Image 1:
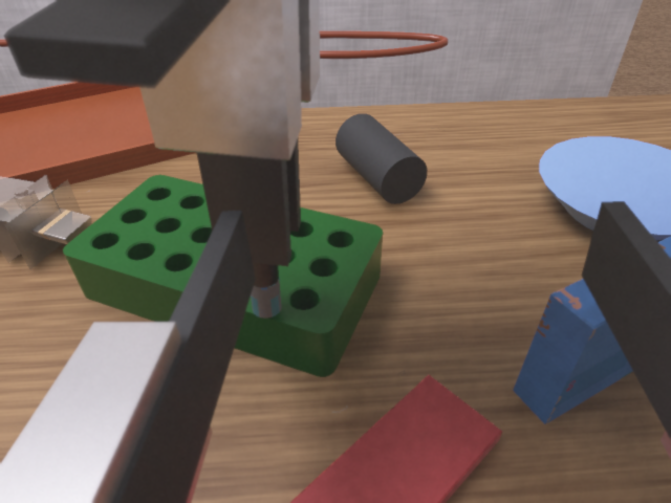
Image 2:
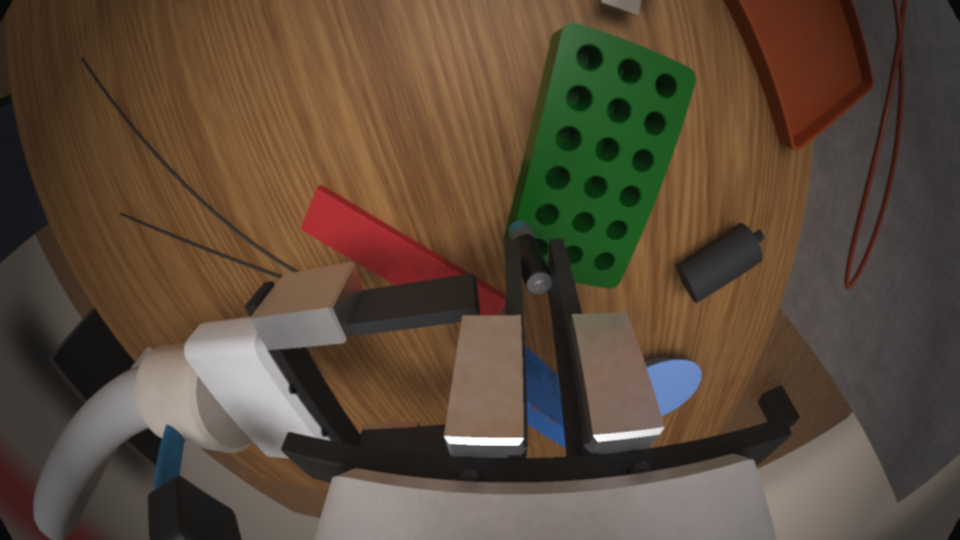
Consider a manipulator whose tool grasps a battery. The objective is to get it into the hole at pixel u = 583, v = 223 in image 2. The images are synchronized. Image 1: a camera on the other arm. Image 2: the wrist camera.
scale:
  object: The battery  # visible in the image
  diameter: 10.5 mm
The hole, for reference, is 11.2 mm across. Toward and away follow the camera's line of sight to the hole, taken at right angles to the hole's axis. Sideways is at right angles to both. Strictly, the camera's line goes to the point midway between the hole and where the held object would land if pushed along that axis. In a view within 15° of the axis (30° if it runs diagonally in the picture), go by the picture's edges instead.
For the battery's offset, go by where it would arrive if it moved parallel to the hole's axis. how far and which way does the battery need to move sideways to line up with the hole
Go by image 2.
31 mm right

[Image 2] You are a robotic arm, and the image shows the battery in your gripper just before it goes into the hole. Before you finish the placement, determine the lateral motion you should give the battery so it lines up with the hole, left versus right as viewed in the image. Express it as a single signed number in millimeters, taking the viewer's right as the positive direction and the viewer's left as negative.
+31 mm

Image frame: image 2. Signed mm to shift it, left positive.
-31 mm

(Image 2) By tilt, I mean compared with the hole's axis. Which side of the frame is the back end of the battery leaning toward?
Right

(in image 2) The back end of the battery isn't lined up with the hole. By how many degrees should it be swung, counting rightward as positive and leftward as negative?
-5°

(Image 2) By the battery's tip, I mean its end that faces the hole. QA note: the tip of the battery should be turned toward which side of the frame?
Right
